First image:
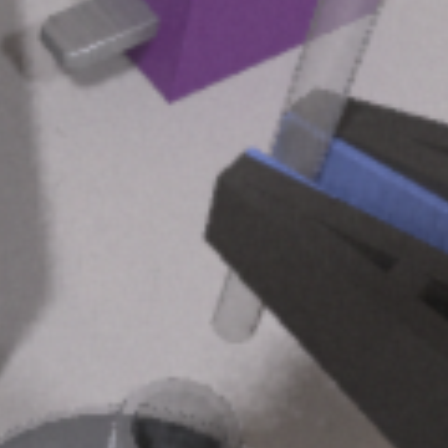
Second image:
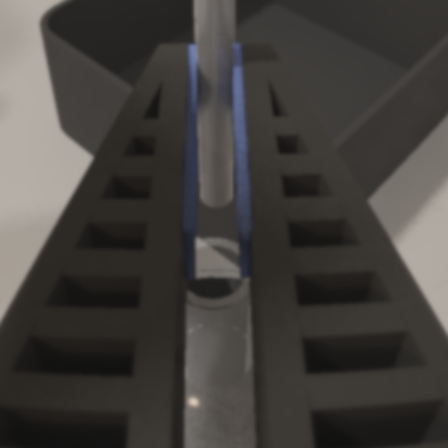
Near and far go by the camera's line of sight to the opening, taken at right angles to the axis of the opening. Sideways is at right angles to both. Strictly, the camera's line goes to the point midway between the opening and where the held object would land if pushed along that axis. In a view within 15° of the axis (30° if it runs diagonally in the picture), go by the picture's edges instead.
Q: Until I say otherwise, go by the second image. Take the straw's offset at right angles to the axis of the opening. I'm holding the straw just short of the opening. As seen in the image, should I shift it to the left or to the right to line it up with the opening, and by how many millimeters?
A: To the left, 0.8 mm

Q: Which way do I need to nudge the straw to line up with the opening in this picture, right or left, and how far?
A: Left, 0.8 mm

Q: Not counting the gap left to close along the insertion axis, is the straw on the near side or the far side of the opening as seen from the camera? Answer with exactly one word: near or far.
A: near

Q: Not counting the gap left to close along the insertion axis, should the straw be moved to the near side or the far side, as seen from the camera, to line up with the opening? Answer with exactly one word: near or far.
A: far
